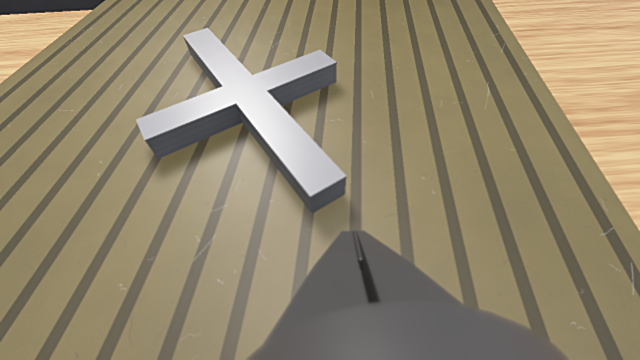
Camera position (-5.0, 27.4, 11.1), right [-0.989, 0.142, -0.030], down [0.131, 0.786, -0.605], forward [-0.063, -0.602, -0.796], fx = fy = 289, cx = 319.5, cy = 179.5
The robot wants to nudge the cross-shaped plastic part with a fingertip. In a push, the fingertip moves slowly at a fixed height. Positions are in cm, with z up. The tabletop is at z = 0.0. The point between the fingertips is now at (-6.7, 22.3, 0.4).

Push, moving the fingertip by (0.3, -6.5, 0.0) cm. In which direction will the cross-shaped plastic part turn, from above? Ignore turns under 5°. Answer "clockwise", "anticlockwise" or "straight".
anticlockwise

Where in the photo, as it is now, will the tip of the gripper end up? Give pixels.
(321, 127)

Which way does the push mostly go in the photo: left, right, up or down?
up

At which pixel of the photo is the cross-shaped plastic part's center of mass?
(247, 98)

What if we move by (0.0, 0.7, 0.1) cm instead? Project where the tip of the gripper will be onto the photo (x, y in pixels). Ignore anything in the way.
(356, 250)

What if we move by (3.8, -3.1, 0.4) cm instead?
(255, 181)
